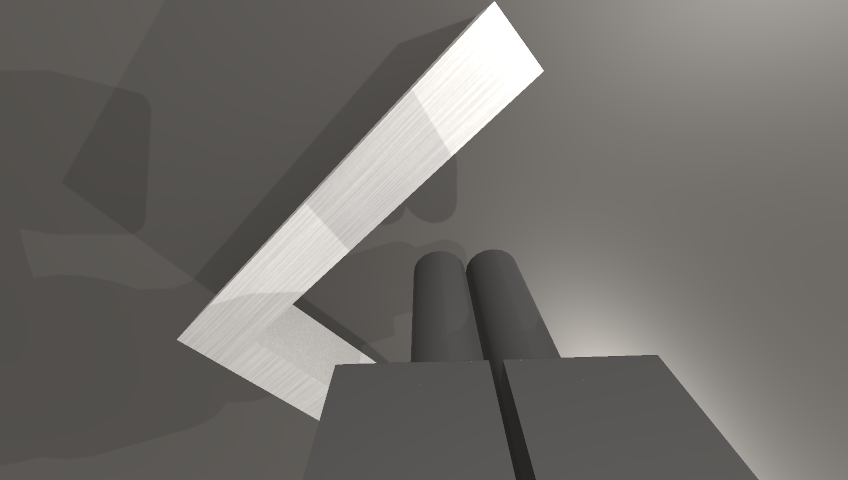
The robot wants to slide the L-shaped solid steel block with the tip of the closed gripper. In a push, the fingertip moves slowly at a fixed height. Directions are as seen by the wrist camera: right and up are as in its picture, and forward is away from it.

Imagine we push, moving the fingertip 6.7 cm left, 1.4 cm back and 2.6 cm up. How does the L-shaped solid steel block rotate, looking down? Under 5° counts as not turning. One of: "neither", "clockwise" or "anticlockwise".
anticlockwise

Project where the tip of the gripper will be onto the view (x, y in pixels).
(186, 181)

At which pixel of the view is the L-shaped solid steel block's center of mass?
(341, 299)
